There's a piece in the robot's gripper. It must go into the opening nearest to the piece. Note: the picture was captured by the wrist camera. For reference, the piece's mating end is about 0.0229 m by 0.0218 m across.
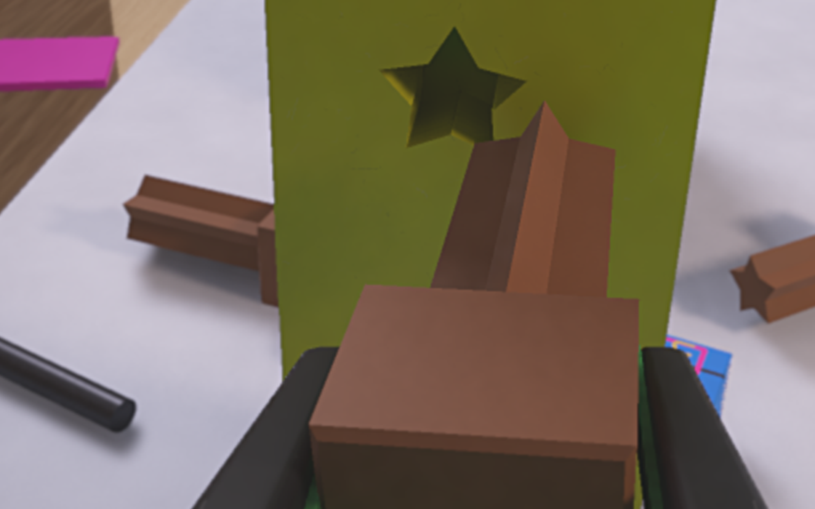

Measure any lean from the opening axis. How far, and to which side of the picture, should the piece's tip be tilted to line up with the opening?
3° to the left

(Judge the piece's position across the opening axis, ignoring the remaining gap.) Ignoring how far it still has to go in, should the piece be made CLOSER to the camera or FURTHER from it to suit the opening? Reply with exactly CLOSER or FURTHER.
CLOSER

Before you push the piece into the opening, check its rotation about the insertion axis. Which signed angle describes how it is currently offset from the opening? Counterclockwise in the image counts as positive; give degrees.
+4°

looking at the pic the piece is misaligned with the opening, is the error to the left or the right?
to the right

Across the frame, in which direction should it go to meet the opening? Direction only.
left

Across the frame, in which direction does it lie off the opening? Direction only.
right
